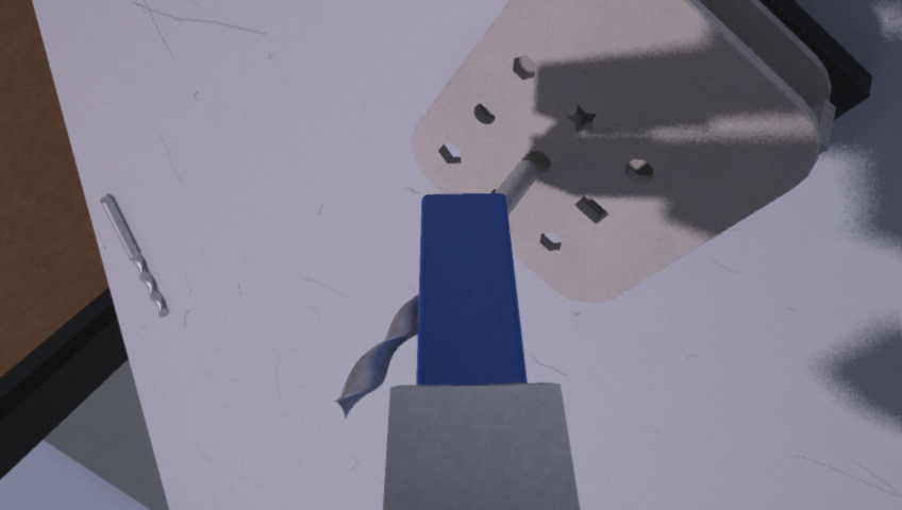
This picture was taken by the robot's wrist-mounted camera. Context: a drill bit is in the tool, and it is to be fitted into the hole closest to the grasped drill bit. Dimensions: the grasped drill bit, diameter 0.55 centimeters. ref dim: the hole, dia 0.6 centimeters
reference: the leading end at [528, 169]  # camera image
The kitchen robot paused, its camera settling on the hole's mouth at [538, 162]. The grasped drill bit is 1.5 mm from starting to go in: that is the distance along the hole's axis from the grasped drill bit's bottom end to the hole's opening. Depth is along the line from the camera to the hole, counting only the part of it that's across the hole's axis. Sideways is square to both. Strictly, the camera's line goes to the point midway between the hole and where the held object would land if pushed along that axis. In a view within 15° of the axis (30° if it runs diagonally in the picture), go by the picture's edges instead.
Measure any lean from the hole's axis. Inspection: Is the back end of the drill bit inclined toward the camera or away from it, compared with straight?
The back end is inclined 3.3° toward the camera.
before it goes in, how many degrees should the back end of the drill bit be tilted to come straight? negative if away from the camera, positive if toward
-3.3°
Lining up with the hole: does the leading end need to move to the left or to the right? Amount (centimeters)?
right, 0.09 cm
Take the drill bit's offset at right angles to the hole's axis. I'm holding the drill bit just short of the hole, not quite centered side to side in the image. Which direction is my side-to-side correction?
Rightward.
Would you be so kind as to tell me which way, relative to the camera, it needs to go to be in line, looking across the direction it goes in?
Toward the camera
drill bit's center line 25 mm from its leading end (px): [483, 227]
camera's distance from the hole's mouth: 16.5 cm
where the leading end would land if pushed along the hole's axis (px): [530, 166]
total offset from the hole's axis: 0.26 cm
